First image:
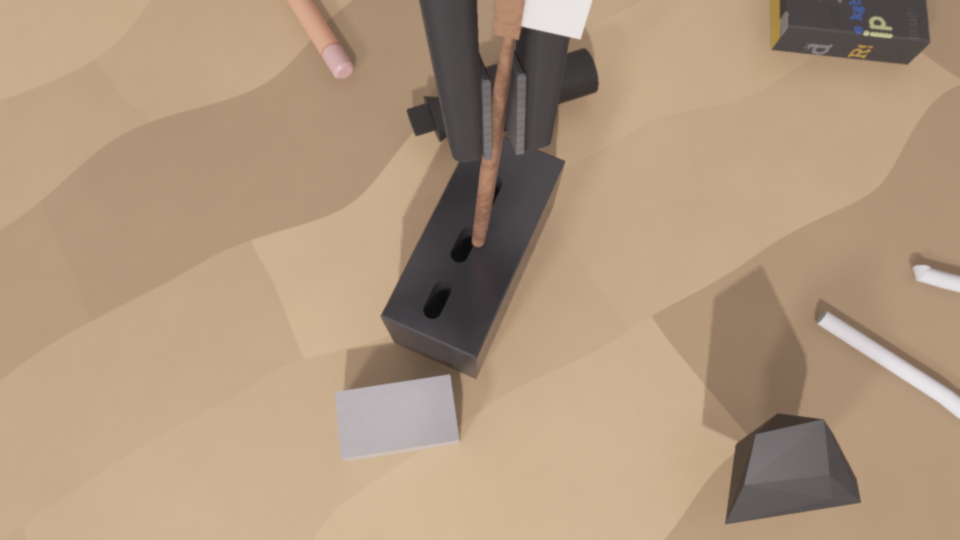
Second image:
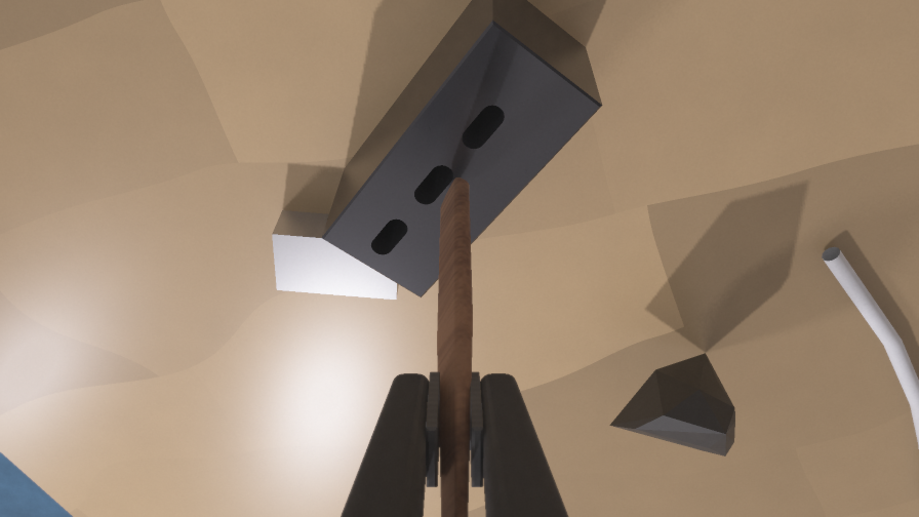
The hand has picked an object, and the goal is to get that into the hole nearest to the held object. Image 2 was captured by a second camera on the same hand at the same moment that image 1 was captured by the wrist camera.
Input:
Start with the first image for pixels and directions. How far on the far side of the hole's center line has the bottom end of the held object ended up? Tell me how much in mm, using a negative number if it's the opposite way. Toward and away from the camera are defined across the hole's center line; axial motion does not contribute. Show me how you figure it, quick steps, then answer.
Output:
The first image: leading end at [479, 235], hole at [464, 244]
The second image: leading end at [454, 188], hole at [433, 185]
Let g be the gap along the axis, d the offset away from the first image's camera, and s the offset to the right in the first image
s ≈ 4.7 mm
In the first image it looks 2.5 mm out along the axis: 0.35 g + 0.93 d - 0.03 s = 2.5
In the second image it looks 0.0 mm out along the axis: 0.5 g - 0.86 d + 0.08 s = 0.0
Solving: g = 2.5 mm, d = 1.9 mm
Answer: +1.9
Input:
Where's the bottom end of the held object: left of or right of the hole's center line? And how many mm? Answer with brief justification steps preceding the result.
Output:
Leading end at [479, 235], hole at [464, 244]
Gap along the axis ≈ 2.6 mm
Pushed straight in, it lands at [479, 238]
Its miss has a component of 15.9 px right
Scale that way ≈ 3.36 px/mm
Offset = 15.9 / 3.36 = 4.7 mm
Answer: right, 4.7 mm
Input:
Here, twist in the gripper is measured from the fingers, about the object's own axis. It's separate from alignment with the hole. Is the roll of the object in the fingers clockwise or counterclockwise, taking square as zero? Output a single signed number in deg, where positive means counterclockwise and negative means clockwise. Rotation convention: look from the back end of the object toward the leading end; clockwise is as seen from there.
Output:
-25
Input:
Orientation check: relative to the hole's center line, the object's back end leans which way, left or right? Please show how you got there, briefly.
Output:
Leading end at [479, 235]
50 mm back along its center line: [491, 155]
If it were straight, that would be at [481, 153]
The difference has a component of 9.7 px right
At about 4.47 px/mm, that's 9.7 / 4.47 = 2.2 mm
Its back end leans asin(2.2 / 50) = 3° that way, so its leading end points left
Answer: right
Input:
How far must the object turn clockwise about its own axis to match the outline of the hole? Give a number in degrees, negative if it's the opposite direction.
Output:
+11
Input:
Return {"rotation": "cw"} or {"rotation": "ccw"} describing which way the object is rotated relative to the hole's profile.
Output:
{"rotation": "ccw"}
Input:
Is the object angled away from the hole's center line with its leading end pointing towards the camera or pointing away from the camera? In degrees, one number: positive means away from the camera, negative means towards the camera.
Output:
+1
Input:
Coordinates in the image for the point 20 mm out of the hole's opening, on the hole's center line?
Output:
[462, 218]
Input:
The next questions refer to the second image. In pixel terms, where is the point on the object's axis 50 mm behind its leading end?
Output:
[454, 335]
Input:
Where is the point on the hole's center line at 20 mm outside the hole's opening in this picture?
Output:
[427, 232]
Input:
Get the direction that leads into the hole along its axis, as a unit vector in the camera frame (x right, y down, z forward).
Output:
[0.04, -0.58, 0.81]
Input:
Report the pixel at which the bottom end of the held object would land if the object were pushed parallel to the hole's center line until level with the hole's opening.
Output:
[455, 182]
